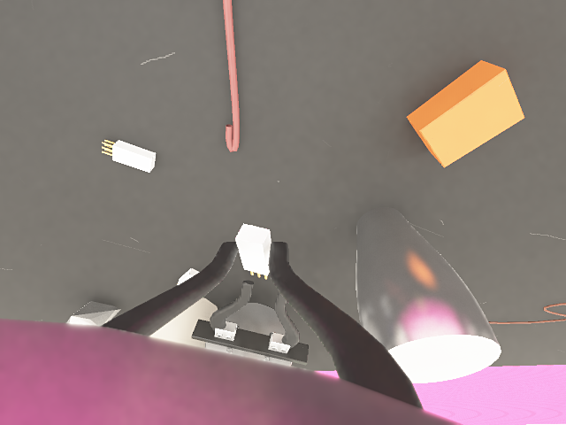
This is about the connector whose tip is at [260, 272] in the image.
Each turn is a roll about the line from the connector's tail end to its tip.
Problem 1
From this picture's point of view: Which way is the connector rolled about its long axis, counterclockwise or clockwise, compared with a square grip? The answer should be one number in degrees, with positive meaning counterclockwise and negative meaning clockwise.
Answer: -18
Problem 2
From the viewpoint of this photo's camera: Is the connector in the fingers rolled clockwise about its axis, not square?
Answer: yes
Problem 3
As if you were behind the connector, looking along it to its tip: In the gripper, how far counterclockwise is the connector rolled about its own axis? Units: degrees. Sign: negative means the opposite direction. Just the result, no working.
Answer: -18
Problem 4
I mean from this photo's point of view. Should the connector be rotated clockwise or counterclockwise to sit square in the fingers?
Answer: counterclockwise
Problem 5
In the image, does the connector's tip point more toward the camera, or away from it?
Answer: away
